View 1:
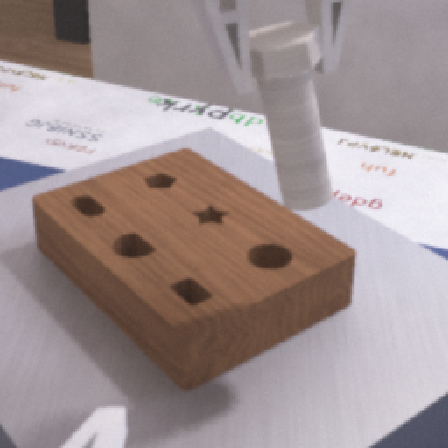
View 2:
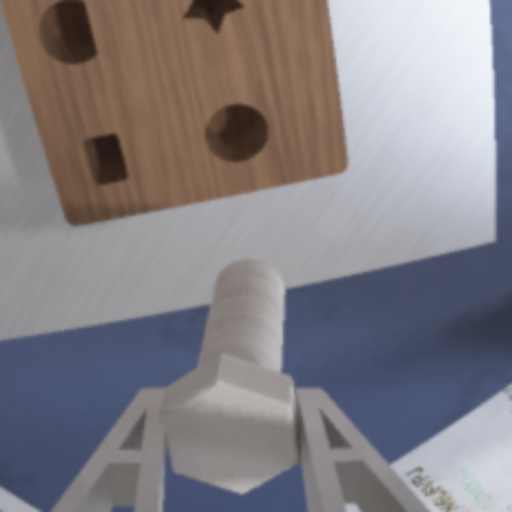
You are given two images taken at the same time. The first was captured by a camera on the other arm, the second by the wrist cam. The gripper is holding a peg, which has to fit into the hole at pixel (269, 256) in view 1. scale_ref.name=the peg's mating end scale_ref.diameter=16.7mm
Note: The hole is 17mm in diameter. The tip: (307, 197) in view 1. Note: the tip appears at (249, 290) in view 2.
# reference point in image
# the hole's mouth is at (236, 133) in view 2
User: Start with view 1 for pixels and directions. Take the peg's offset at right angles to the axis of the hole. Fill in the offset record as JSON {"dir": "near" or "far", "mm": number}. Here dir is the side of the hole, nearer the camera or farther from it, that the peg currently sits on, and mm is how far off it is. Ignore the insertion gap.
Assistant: {"dir": "near", "mm": 20.3}
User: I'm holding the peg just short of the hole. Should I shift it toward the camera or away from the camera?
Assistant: I should shift it away from the camera.
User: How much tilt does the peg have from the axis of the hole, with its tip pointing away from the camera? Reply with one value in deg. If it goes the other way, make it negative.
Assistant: -0.5
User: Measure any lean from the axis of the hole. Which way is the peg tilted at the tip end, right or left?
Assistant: Right
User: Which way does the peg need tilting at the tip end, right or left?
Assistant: Left
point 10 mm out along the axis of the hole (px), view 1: (270, 233)
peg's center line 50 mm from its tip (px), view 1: (280, 54)
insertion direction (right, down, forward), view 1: [-0.03, 0.90, 0.44]
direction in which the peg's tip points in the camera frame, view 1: [0.19, 0.89, 0.41]
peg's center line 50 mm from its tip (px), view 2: (232, 420)
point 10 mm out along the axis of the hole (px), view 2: (241, 150)
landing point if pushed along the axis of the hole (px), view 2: (233, 211)
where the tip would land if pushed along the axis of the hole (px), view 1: (301, 291)
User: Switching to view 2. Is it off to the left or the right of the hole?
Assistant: left
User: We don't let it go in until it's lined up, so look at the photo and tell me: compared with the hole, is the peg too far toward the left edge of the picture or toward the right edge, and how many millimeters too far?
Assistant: Toward the left edge, 5.6 mm
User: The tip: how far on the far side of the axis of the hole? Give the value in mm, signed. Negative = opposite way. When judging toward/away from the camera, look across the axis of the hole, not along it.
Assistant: 23.1
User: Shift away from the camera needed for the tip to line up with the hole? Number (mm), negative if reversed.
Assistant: -23.1
